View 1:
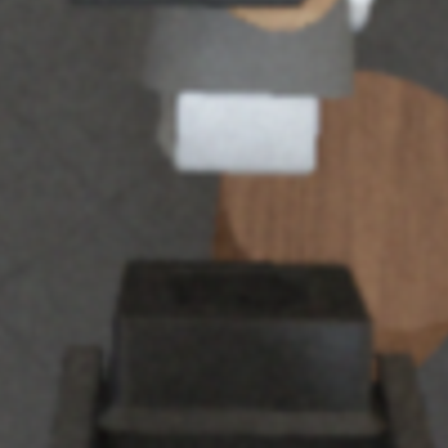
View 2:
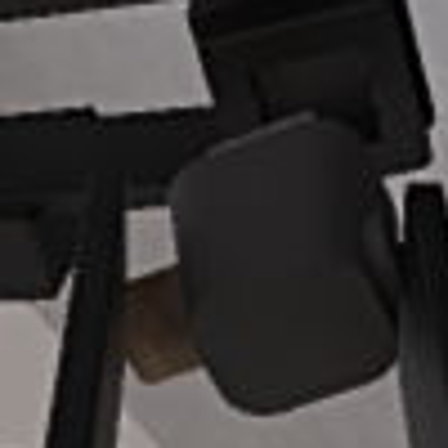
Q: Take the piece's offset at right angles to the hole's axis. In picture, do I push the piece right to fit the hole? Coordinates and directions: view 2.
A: Yes
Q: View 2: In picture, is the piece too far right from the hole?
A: No
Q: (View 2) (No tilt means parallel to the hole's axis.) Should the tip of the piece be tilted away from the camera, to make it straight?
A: Yes
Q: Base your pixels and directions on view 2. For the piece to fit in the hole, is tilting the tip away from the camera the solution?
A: Yes
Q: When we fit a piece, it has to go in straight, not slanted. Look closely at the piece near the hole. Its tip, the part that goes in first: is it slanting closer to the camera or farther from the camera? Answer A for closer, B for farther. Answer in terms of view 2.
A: A
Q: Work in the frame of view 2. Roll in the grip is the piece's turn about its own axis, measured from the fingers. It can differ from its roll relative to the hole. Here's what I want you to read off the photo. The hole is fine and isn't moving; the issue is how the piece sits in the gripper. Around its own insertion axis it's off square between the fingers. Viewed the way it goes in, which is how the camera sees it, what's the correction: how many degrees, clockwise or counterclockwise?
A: 25.5 degrees clockwise
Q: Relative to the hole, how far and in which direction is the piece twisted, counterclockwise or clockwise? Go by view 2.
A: It's twisted 9.0° counterclockwise.
